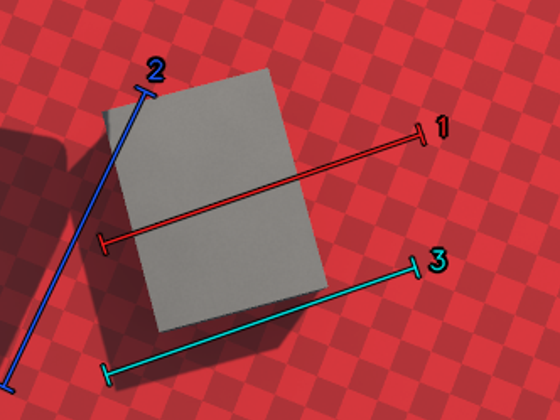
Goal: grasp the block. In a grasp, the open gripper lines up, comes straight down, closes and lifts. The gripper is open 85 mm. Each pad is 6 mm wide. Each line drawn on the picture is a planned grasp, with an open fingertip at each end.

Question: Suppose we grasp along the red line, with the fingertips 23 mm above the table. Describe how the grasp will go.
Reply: It's held firmly, and lifts cleanly.
